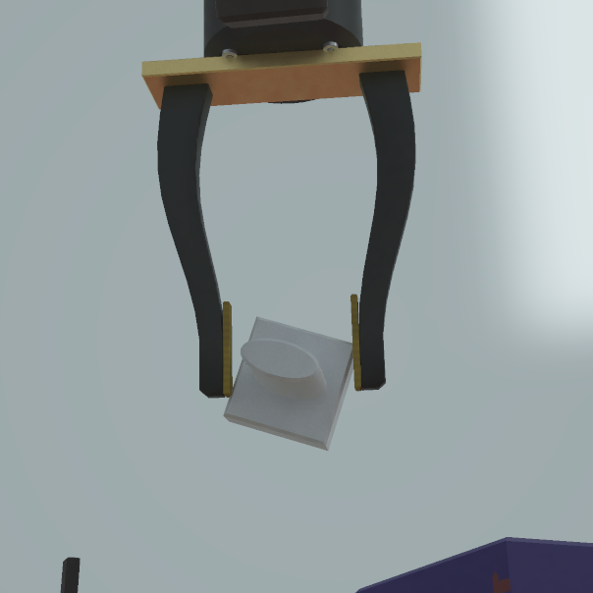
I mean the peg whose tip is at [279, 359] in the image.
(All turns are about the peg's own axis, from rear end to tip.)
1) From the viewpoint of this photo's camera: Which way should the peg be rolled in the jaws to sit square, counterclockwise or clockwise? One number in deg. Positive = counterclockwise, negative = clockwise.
19
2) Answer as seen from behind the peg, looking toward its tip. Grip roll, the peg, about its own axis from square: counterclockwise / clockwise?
Counterclockwise
